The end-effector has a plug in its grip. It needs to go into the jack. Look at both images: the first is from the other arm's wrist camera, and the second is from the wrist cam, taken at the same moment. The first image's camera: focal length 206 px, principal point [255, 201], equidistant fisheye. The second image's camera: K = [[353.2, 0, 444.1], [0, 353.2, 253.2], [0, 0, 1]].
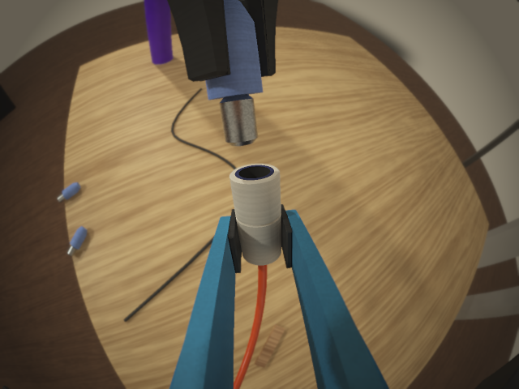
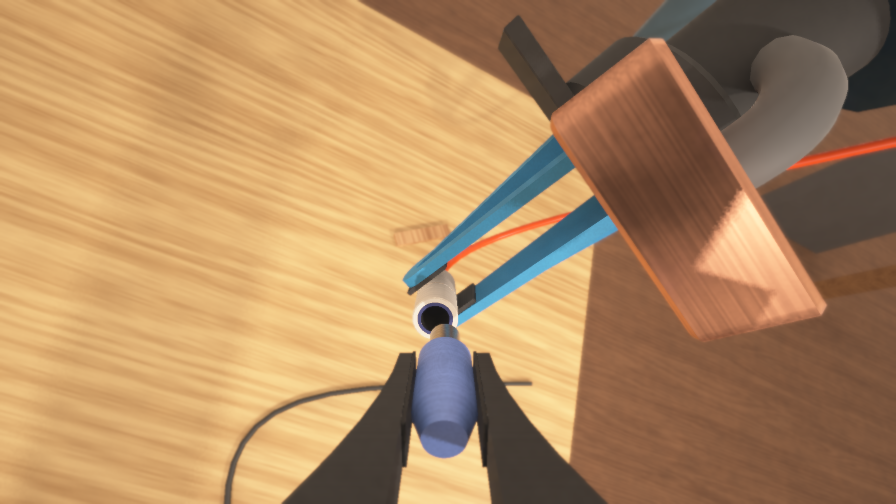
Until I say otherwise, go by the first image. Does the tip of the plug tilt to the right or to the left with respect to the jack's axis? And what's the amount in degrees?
2° right
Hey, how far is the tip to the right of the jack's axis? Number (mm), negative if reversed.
-2.8
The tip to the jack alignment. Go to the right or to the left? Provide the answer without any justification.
right
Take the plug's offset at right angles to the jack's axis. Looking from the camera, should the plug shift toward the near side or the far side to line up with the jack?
Far side
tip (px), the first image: [242, 143]
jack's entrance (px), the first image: [254, 172]
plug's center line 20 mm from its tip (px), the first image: [232, 75]
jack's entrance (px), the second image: [435, 319]
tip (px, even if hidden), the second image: [445, 335]
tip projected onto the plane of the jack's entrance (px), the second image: [445, 321]
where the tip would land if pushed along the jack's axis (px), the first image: [245, 175]
